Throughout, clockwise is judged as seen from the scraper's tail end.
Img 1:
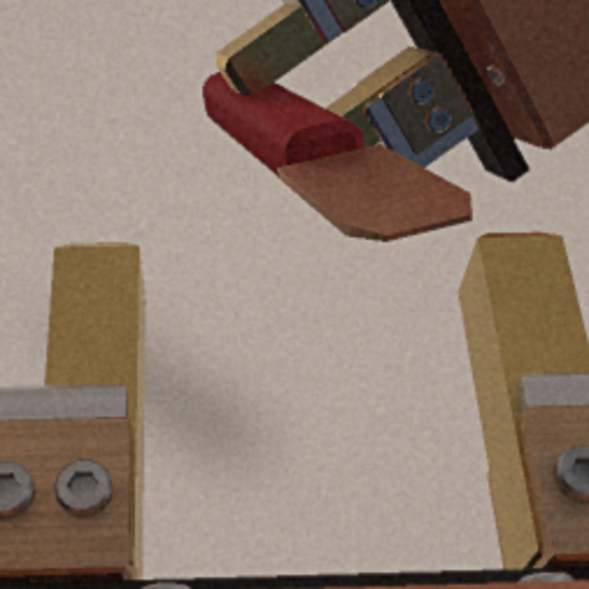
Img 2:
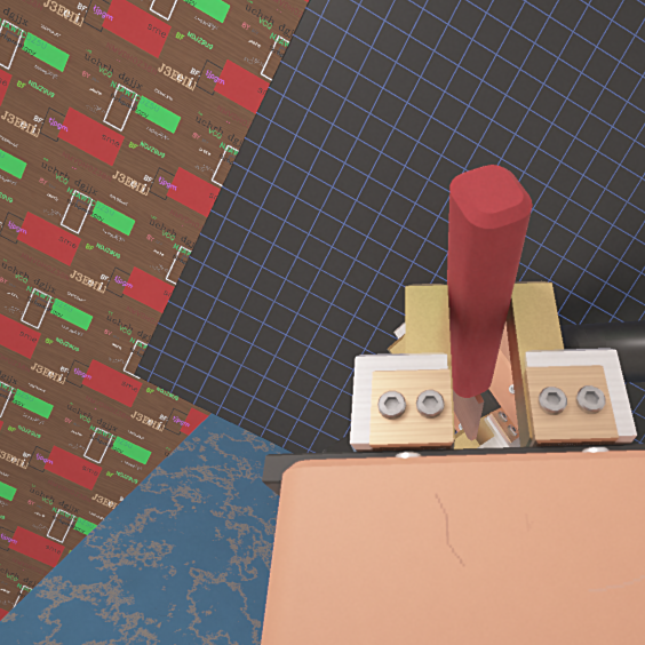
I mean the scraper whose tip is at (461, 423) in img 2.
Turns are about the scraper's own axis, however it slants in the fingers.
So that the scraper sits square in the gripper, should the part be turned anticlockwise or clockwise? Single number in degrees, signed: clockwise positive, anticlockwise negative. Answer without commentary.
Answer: +23
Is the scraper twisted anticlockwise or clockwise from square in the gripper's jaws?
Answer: Anticlockwise
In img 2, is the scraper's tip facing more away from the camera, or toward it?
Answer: Away
